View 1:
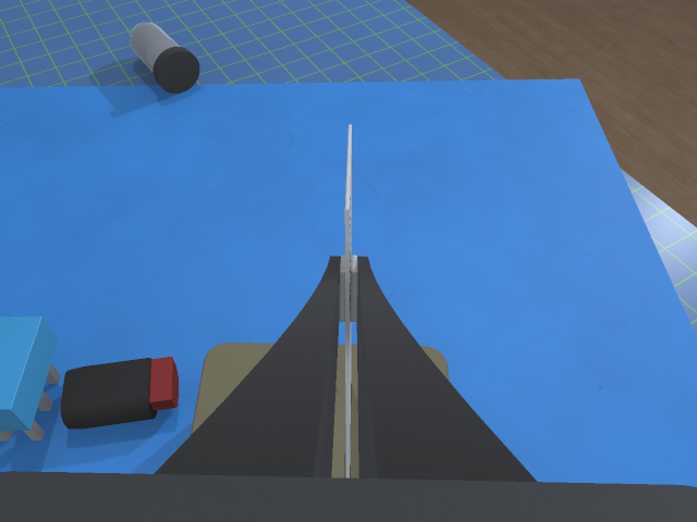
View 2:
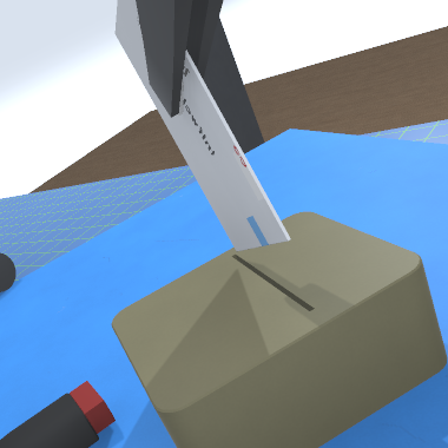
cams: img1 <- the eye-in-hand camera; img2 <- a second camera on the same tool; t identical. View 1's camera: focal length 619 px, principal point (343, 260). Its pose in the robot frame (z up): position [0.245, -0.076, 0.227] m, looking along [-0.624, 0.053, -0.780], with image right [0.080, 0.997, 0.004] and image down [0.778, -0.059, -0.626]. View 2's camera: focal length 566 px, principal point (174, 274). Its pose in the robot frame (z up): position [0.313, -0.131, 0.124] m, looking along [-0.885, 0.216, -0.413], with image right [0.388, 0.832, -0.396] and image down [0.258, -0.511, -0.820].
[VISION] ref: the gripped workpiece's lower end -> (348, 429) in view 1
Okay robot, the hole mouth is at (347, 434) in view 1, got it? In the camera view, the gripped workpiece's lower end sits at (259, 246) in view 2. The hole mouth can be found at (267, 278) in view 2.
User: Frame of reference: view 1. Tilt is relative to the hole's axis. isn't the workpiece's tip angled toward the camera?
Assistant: yes
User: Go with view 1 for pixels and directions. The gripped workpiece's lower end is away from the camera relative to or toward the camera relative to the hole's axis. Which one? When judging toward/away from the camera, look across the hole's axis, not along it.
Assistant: Toward
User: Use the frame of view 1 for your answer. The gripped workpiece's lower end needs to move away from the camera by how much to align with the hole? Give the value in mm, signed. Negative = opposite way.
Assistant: 4.2
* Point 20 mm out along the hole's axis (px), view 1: (348, 407)
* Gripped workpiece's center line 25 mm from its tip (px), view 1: (348, 364)
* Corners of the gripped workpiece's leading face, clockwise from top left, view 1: (348, 373), (351, 374), (349, 500), (346, 500)
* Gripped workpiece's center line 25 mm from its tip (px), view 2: (219, 174)
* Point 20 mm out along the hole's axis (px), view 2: (246, 225)
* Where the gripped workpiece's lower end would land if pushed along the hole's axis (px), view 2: (274, 282)
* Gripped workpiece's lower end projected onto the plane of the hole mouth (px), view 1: (348, 447)
